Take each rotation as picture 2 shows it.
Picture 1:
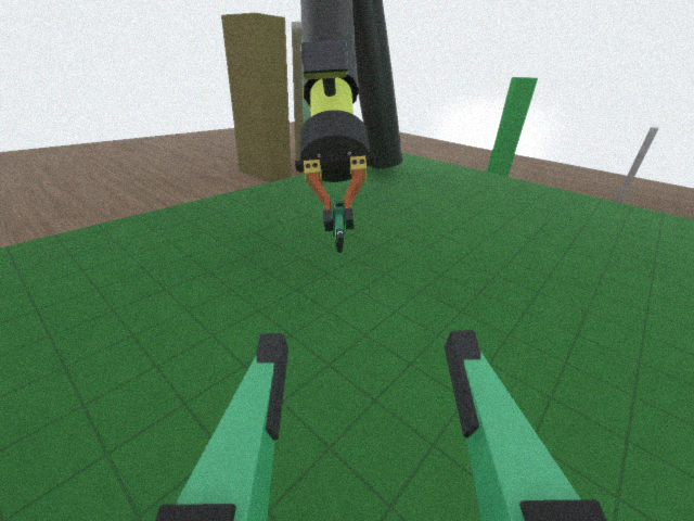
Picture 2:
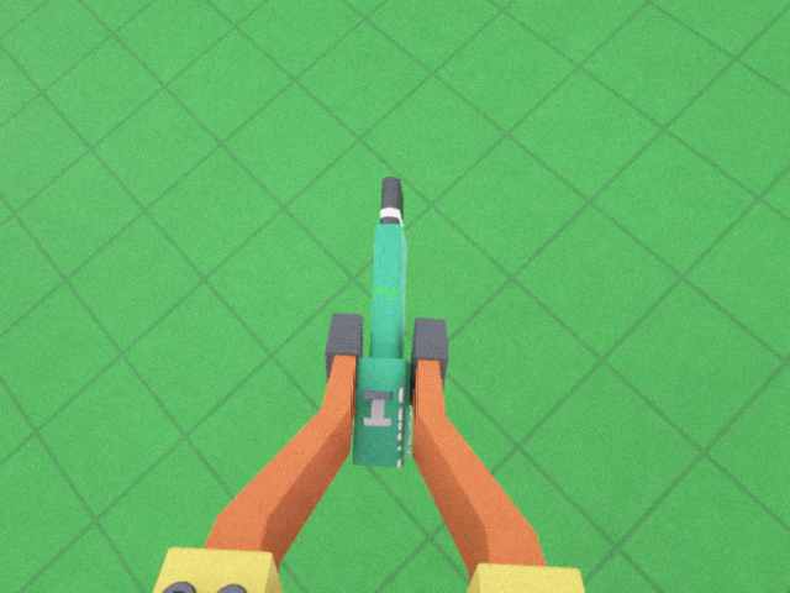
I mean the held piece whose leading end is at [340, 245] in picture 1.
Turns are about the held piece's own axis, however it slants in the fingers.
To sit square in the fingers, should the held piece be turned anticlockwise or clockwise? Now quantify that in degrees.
7° clockwise

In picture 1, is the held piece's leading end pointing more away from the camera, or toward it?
Toward
